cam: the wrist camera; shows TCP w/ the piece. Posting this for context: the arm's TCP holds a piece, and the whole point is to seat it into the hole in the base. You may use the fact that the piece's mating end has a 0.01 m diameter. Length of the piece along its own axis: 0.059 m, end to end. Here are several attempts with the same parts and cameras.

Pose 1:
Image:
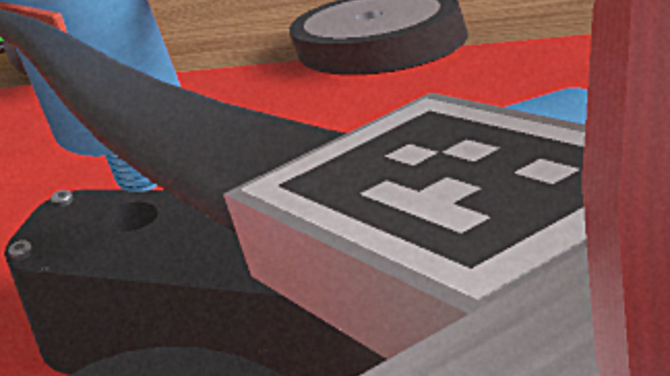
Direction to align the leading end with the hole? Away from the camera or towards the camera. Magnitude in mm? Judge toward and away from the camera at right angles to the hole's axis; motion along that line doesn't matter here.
Away, 11.3 mm

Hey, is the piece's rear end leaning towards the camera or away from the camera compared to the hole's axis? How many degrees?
Towards, 9°

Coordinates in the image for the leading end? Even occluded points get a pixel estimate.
(141, 176)

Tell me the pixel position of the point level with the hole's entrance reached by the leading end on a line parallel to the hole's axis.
(163, 239)

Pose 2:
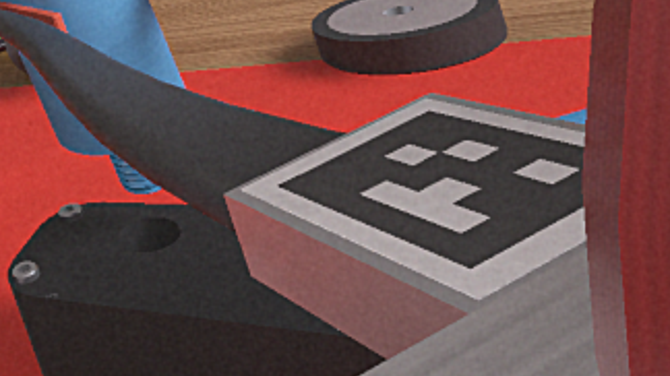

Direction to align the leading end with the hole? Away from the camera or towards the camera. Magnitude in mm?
Towards, 3.9 mm

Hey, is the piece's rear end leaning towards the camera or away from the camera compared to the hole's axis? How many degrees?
Towards, 7°

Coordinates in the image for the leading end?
(147, 179)

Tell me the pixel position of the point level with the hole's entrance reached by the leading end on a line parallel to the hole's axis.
(162, 220)

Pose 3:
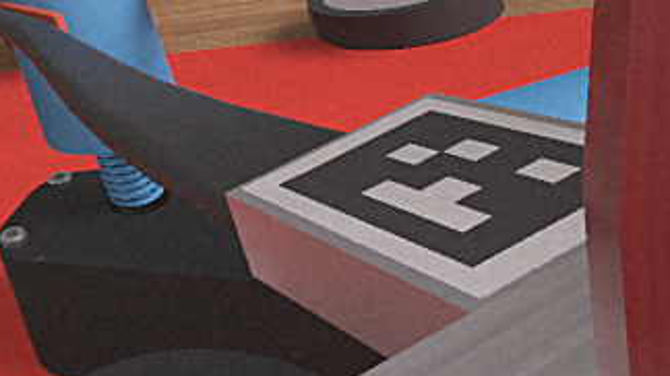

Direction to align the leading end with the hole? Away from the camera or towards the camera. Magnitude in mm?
Towards, 0.4 mm

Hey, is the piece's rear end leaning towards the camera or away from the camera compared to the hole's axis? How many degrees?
0°

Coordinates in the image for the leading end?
(136, 193)

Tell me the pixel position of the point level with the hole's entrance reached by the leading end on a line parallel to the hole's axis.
(137, 197)

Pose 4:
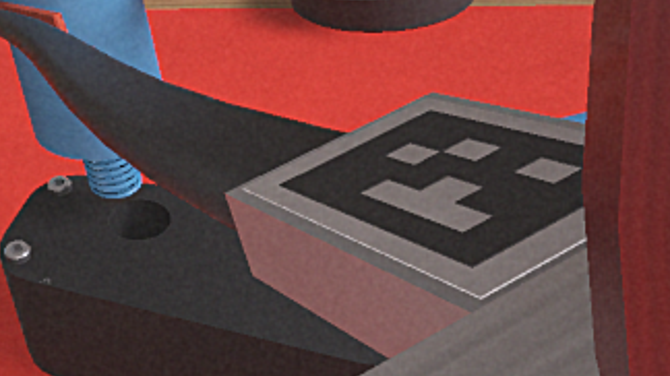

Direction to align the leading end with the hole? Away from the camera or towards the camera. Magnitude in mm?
Towards, 3.6 mm

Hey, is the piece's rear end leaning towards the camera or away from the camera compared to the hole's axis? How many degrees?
0°

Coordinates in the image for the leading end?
(115, 183)

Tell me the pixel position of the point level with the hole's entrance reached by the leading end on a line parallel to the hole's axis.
(122, 208)
